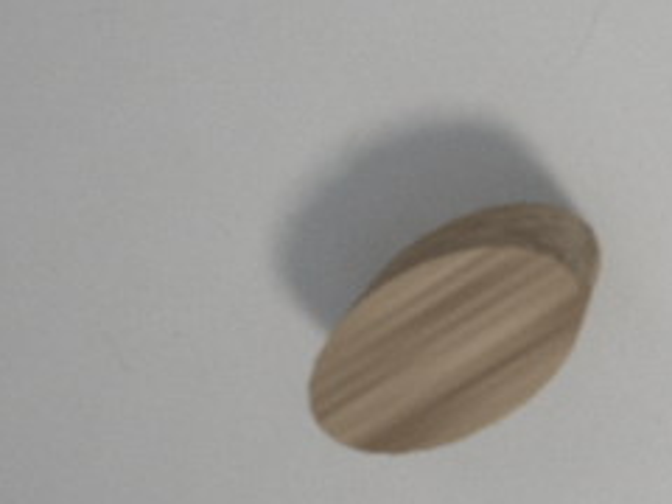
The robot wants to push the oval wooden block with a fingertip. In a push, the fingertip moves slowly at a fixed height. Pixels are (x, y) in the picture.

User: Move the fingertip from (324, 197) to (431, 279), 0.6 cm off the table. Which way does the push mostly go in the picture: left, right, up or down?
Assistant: right

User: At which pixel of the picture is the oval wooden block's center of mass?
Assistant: (459, 325)

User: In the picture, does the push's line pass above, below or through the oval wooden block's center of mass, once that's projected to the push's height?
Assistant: Through it

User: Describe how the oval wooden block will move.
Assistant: It slides along with almost no turn.
